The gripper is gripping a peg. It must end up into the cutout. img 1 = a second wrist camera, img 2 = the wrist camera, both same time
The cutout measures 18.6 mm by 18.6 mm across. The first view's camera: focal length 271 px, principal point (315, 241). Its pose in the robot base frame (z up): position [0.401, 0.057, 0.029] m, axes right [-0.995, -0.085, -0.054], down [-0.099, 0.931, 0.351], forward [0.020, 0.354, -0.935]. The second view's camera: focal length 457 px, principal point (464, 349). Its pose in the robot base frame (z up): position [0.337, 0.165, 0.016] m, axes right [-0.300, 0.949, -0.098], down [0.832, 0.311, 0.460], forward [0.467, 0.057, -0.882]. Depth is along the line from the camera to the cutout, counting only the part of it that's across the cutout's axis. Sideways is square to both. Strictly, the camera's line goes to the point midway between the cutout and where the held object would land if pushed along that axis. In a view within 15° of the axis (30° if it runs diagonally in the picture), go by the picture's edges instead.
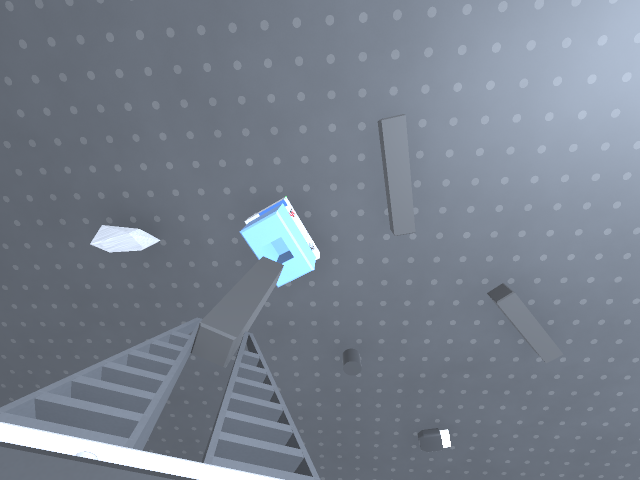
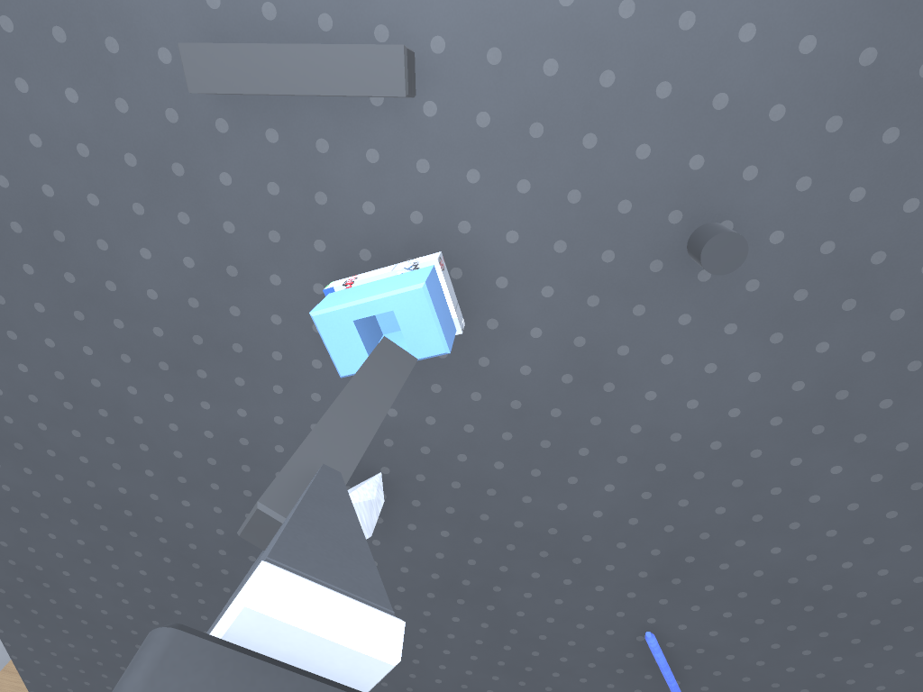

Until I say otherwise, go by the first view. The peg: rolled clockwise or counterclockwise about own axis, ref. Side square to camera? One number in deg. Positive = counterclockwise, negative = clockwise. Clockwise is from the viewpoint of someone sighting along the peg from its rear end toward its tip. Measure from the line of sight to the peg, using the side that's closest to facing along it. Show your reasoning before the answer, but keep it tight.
Across its tip, its midline runs from (260, 265) to (279, 273)
Square to the camera, that would run from (261, 263) to (278, 275)
So it's rolled about 14° counterclockwise
Answer: 14
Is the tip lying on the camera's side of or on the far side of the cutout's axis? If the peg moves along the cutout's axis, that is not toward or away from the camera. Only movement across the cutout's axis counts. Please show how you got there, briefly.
The first view: tip at (270, 269), cutout at (277, 252)
The second view: tip at (392, 359), cutout at (381, 335)
Let g be the gap along the axis, d the offset away from the first view's camera, and s the offset to the right in the first view
s ≈ 0.6 mm
In the first view it looks 13.3 mm out along the axis: 0.43 g + 0.9 d = 13.3
In the second view it looks 9.1 mm across the axis (right is positive): 0.99 d + 0.11 s = 9.1
Solving: g = 11.8 mm, d = 9.1 mm
Answer: far side
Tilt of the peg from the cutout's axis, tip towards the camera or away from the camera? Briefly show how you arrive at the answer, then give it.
If it were straight, the peg would be seen about 29° from end-on
It's seen about 26° from end-on
Its rear end leans 29 - 26 = 3° towards the camera, so its tip points away from the camera
Answer: away
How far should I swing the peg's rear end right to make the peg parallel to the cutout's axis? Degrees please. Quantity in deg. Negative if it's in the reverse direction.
5
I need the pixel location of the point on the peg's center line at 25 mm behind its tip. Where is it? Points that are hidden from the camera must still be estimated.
(259, 284)
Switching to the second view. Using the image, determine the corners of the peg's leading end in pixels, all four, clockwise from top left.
(385, 337), (415, 358), (398, 380), (369, 361)
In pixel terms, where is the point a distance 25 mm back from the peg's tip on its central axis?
(369, 394)
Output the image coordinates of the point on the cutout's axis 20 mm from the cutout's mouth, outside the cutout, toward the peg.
(367, 357)
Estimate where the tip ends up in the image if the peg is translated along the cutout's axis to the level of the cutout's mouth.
(399, 346)
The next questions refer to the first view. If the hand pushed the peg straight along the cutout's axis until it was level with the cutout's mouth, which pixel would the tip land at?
(273, 262)
